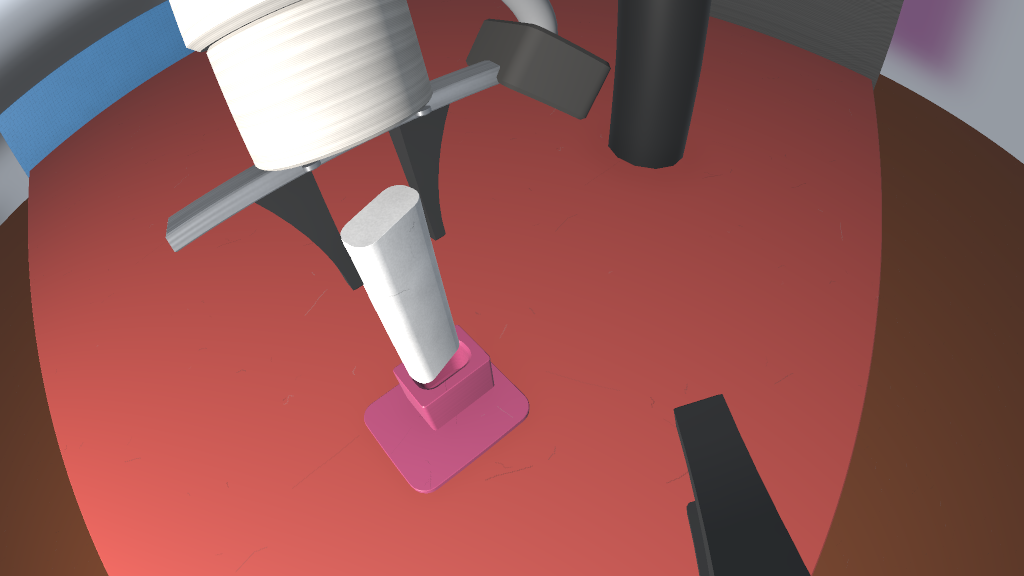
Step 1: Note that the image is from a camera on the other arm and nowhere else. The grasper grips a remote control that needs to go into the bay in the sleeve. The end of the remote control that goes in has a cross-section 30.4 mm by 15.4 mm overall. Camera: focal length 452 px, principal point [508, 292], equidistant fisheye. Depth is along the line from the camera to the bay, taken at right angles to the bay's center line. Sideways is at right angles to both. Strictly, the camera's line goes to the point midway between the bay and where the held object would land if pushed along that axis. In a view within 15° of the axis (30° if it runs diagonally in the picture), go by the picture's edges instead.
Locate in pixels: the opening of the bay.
[440, 364]
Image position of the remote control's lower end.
[433, 356]
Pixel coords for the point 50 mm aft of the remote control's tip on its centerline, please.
[410, 297]
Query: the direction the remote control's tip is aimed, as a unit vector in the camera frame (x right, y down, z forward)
[0.05, 0.59, 0.80]
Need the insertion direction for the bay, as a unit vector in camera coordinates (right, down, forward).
[0.04, 0.62, 0.78]
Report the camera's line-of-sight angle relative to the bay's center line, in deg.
31°
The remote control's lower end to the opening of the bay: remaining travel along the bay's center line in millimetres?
17 mm
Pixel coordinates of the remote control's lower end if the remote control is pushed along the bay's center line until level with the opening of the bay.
[439, 373]
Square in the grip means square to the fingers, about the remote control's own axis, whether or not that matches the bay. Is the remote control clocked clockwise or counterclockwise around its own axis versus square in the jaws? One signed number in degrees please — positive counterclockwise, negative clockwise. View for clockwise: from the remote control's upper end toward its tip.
17
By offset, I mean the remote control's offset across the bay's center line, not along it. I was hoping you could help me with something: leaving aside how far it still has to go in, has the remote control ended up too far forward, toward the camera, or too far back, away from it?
forward
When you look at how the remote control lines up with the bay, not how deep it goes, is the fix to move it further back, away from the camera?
Yes
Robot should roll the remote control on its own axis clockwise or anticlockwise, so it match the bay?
clockwise
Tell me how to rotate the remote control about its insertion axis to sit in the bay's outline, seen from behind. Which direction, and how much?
Clockwise, 16 degrees
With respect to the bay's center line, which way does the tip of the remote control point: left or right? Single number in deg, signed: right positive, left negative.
1
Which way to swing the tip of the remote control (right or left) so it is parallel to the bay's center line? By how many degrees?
Left, 1°
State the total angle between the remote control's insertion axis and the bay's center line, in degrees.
2°
